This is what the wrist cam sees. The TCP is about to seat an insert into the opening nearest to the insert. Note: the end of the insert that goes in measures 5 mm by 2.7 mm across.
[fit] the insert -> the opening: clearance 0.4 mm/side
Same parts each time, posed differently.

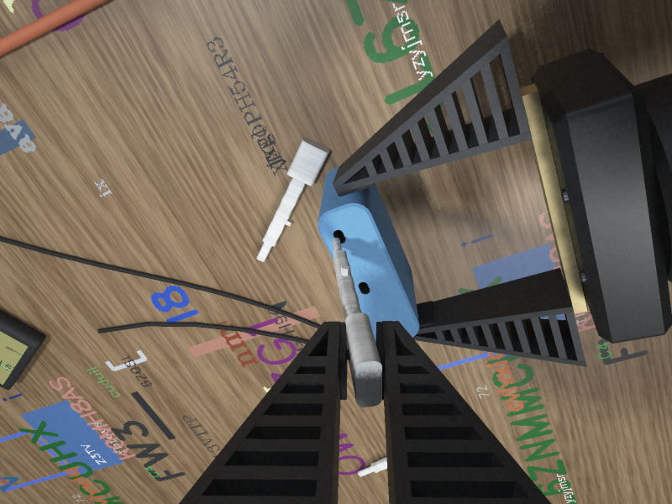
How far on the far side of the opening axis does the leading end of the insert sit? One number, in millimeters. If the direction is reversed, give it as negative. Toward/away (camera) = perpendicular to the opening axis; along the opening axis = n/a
0.6
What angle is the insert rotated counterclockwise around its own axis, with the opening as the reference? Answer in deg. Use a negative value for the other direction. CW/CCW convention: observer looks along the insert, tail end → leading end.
-21
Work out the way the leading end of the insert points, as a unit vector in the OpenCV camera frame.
[-0.10, -0.48, 0.87]
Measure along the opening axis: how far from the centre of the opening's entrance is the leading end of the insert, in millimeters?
3.9 mm

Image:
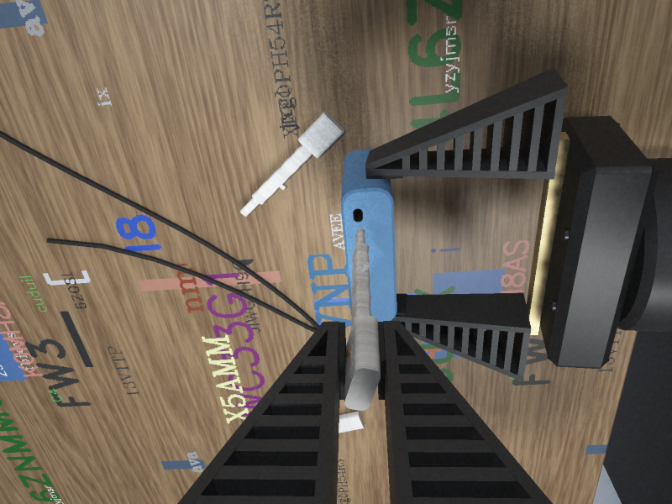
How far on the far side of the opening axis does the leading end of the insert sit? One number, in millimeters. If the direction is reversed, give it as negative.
-2.8
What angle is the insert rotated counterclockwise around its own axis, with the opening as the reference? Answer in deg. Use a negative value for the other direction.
-17
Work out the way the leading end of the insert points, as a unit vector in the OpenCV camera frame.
[0.03, -0.55, 0.84]
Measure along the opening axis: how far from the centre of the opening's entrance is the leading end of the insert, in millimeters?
19.3 mm

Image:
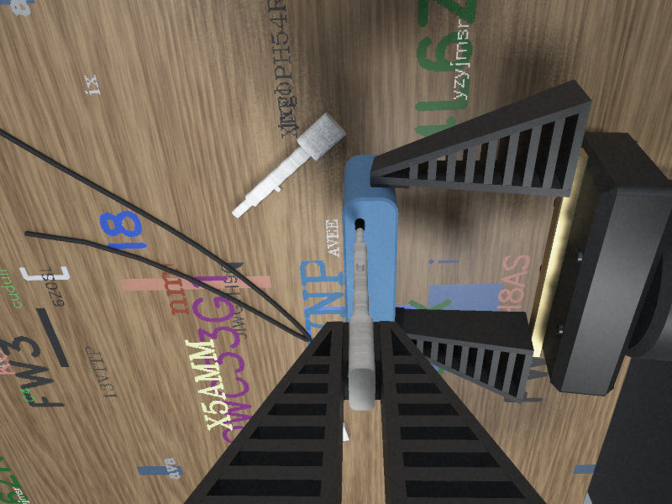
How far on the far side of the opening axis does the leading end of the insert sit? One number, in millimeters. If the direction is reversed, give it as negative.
0.0
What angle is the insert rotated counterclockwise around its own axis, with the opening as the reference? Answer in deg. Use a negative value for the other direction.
0
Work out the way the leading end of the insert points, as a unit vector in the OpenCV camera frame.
[0.03, -0.55, 0.84]
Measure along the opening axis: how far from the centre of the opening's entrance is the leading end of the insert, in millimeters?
6.2 mm

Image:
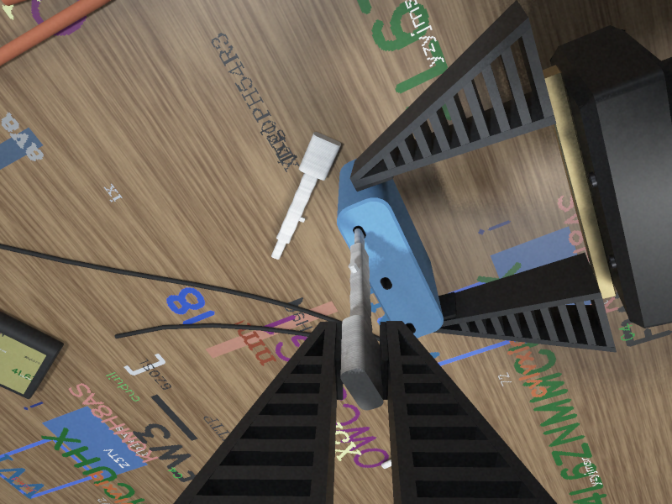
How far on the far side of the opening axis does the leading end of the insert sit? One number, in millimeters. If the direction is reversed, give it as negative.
0.1
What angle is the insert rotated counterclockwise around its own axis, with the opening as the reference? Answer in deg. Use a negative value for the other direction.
0
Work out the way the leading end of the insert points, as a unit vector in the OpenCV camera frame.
[0.03, -0.54, 0.84]
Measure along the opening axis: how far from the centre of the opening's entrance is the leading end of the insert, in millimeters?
0.8 mm

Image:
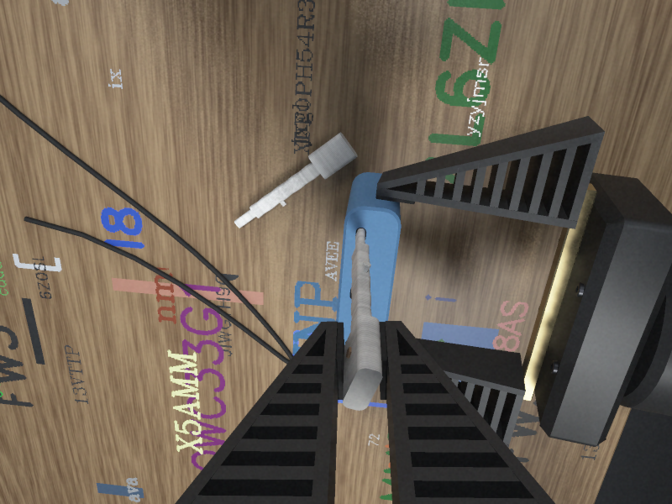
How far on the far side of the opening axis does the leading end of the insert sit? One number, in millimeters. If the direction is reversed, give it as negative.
-1.4
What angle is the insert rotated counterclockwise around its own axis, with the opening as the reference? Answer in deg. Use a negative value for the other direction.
-14
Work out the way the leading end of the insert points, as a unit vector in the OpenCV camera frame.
[0.03, -0.55, 0.84]
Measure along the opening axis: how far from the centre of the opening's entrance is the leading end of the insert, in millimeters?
1.8 mm

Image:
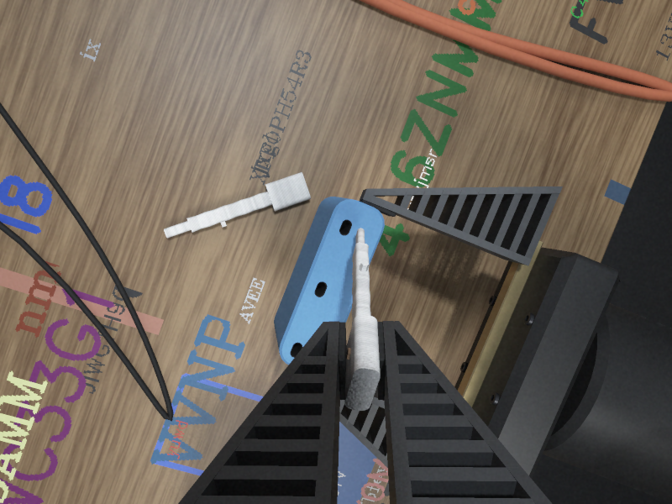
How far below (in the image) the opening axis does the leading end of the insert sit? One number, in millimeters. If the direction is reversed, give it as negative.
1.8
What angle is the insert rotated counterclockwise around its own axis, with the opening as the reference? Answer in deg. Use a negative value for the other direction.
13
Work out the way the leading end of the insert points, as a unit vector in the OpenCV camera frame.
[0.03, -0.55, 0.84]
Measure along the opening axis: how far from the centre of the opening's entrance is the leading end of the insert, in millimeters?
Hard to tell when looking along the axis: roughly 0 to 13 mm. A look from the side would settle it.
